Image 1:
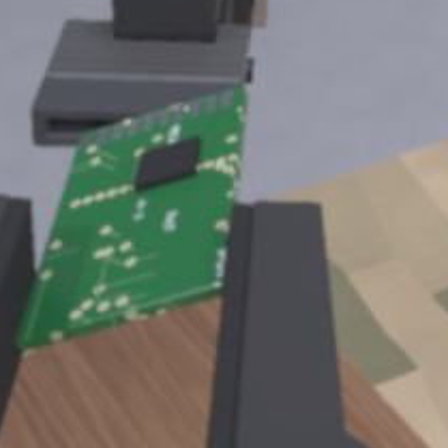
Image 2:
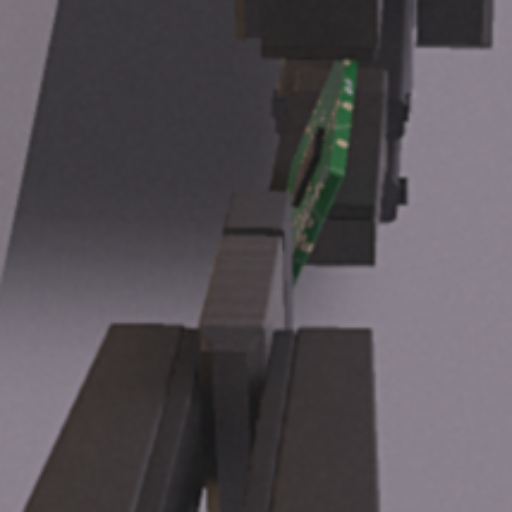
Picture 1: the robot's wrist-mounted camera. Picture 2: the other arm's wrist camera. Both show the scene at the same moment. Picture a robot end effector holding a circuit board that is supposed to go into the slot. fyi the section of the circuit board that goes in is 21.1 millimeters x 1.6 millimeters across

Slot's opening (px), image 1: [135, 130]
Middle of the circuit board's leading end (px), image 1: [164, 113]
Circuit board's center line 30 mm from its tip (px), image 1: [129, 279]
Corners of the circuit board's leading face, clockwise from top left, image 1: [81, 132], [244, 84], [248, 94], [86, 143]
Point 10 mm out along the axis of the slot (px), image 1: [123, 178]
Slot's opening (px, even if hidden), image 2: [264, 294]
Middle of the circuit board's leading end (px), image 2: [300, 255]
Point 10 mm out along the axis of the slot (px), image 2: [275, 241]
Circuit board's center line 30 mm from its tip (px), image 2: [322, 119]
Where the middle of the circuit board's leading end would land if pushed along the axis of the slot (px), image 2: [299, 264]
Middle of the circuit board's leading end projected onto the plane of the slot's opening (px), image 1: [166, 106]
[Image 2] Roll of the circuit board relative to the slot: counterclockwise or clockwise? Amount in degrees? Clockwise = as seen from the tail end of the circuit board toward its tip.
Counterclockwise, 21°
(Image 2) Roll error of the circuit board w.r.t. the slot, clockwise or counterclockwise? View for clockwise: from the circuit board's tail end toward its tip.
Counterclockwise
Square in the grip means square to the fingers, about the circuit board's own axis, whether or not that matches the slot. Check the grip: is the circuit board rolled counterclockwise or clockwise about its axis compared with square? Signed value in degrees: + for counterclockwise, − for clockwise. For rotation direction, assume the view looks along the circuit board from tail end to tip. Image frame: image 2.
21
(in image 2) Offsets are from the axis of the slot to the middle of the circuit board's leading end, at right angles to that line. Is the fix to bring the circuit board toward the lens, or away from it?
Away from the lens, 4.4 mm.
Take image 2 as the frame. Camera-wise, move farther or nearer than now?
Farther
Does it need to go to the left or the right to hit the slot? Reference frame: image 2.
left
